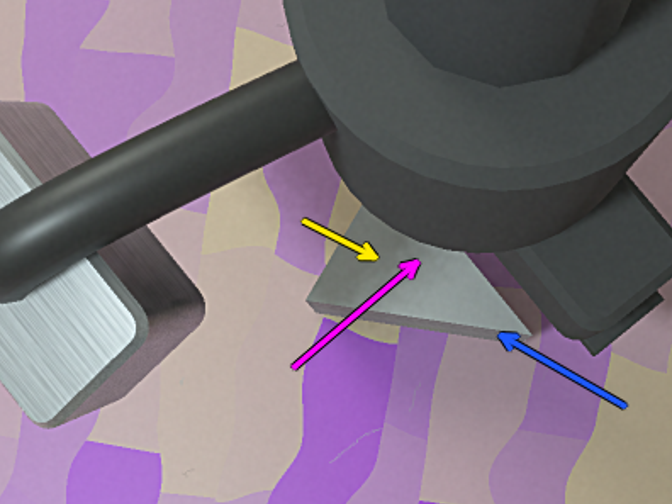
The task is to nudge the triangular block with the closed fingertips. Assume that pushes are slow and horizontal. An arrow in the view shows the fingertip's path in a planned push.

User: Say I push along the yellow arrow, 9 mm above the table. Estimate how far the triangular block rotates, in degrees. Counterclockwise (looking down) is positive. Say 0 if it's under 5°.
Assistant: 0
